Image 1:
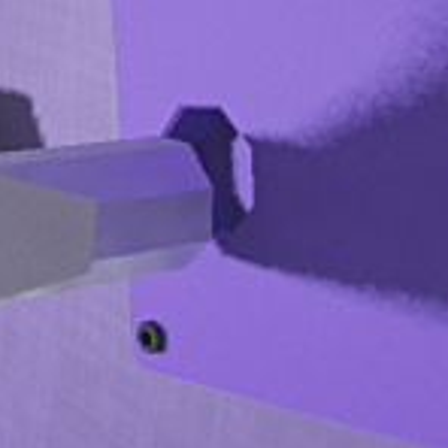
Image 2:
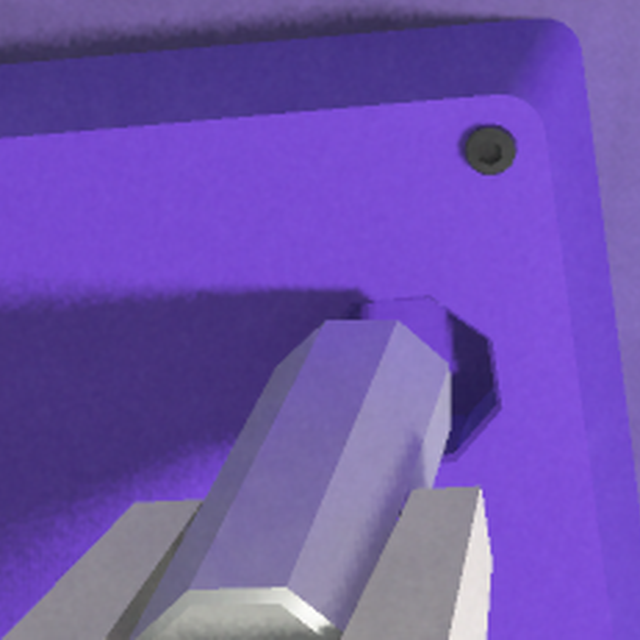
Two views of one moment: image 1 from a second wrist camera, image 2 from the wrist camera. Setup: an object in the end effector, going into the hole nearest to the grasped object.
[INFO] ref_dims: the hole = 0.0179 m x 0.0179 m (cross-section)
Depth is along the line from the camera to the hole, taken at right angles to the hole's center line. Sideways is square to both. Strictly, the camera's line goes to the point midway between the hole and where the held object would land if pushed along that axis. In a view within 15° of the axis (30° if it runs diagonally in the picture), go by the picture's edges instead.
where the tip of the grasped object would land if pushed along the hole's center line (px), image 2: (383,360)
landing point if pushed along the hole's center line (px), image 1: (212,194)

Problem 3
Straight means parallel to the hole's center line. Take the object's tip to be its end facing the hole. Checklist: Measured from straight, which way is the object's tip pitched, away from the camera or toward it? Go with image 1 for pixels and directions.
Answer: The tip is pitched 3° toward the camera.
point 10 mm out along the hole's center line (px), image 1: (146,182)
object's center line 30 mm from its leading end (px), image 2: (290,572)

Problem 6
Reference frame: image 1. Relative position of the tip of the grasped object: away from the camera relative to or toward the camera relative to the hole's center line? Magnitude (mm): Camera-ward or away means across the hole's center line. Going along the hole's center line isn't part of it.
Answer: toward, 1.4 mm

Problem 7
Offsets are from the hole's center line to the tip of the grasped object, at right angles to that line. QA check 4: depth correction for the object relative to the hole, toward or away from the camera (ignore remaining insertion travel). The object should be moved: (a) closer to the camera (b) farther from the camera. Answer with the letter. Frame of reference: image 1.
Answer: b
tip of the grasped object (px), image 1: (175,200)
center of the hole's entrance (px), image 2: (404,383)
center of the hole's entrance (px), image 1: (202,173)
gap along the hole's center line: 6.7 mm
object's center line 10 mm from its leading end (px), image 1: (114,210)
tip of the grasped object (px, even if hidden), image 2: (366,393)

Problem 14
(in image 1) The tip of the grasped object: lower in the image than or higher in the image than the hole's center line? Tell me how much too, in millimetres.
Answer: lower, 3.0 mm
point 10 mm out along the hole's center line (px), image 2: (380,433)

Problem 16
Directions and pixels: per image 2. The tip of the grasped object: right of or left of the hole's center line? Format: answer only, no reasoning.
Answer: left

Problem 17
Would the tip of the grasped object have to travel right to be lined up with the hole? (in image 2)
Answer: yes

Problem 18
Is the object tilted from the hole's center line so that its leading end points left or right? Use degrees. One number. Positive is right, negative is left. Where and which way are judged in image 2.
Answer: -3
